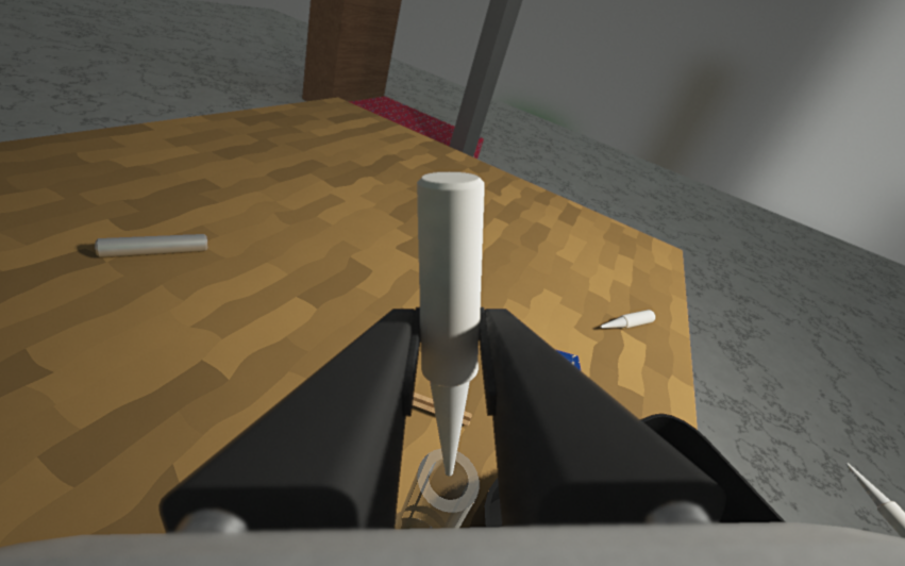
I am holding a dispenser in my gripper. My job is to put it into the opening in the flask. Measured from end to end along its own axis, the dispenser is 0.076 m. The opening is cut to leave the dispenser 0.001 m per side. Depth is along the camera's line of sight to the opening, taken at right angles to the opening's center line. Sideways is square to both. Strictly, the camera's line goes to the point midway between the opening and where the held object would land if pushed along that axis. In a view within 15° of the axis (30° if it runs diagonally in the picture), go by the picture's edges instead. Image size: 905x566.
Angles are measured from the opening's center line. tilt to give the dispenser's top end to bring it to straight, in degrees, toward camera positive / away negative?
+5°
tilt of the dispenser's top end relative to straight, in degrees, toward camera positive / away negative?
-5°
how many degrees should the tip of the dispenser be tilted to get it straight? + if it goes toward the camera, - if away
-5°
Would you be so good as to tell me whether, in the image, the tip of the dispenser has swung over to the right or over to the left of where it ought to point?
It has swung 18° over to the right.
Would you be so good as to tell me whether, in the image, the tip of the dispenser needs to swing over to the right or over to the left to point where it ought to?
It needs to swing 18° over to the left.
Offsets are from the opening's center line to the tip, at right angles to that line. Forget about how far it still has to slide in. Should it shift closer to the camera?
No
